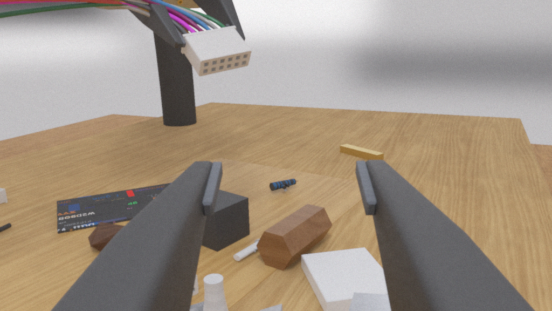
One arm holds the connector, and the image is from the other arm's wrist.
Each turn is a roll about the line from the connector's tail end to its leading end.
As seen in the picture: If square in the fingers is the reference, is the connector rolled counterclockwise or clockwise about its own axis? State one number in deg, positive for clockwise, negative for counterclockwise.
-8
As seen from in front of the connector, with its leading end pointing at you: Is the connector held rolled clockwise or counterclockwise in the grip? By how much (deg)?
counterclockwise, 8°
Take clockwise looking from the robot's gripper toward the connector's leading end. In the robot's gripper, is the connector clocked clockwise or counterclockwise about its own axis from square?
clockwise
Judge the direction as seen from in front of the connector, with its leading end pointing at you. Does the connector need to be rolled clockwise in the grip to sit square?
yes
